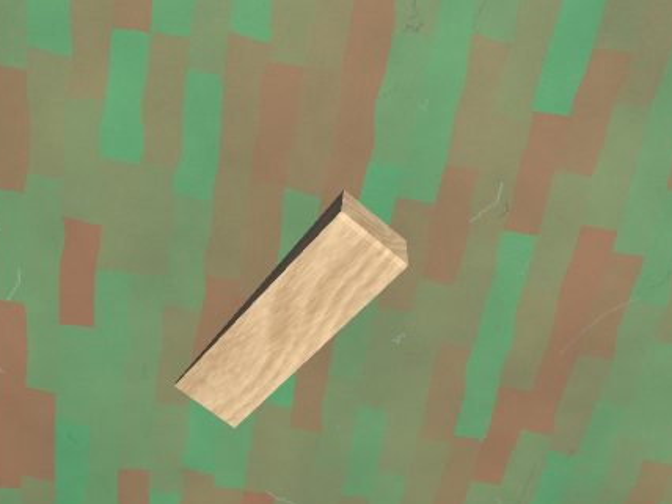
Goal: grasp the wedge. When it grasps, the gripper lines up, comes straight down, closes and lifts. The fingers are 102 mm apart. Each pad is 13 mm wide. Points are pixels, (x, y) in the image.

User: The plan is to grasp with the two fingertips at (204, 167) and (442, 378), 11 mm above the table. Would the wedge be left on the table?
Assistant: No
